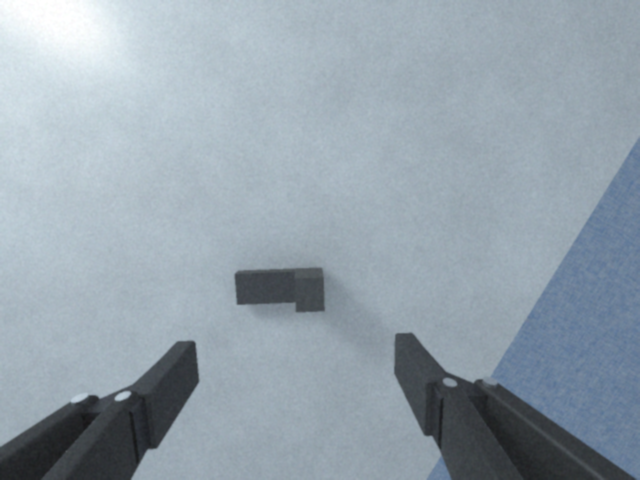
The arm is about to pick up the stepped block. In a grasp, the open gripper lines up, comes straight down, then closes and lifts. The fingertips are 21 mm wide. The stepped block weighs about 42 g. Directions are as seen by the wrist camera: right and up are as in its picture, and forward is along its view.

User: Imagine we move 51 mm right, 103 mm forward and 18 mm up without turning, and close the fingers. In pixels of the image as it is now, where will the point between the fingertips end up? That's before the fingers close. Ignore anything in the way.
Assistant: (362, 288)

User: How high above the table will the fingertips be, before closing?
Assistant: 15 mm

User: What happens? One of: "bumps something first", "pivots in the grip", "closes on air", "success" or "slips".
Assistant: bumps something first

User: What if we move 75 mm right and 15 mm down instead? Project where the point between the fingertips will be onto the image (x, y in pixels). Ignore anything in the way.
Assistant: (438, 386)
